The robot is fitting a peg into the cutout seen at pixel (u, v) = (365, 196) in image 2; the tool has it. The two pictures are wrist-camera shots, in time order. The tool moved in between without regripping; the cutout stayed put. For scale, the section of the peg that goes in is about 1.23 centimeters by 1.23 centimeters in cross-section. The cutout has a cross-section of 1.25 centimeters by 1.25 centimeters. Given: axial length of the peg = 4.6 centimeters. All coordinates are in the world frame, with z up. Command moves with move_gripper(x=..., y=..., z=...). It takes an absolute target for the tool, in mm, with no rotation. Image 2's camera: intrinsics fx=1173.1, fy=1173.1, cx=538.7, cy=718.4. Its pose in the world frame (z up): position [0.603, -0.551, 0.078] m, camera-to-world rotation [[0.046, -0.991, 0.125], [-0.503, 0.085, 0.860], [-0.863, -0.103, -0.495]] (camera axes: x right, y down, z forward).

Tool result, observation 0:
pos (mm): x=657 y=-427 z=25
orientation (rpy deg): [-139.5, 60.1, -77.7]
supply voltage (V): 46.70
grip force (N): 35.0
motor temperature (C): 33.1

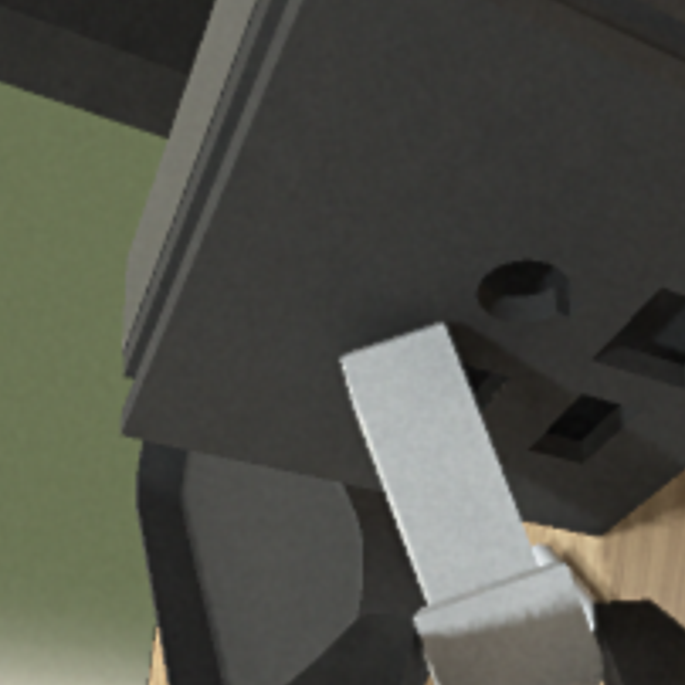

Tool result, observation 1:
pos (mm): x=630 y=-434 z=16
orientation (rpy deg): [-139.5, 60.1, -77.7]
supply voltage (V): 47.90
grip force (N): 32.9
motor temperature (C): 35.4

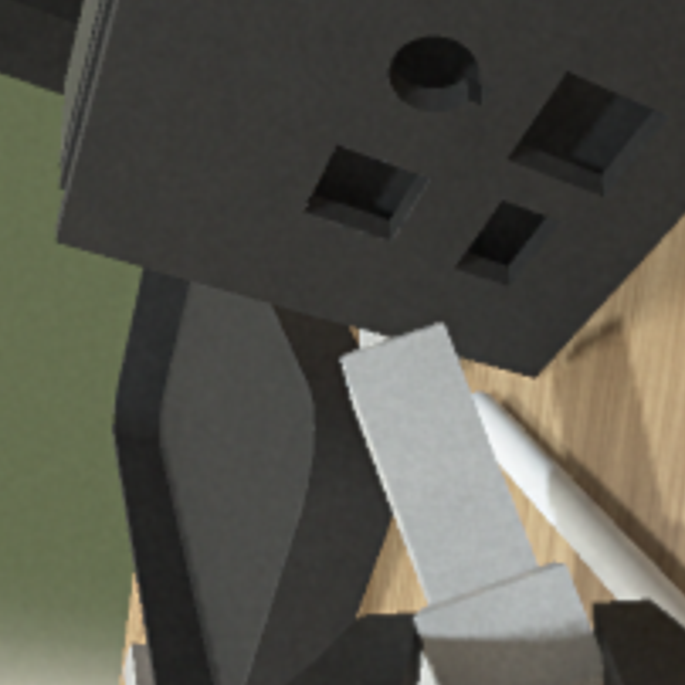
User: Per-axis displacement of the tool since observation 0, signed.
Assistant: x=-27 y=-7 z=-9
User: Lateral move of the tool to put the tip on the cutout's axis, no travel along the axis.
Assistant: move_gripper(x=628, y=-427, z=16)
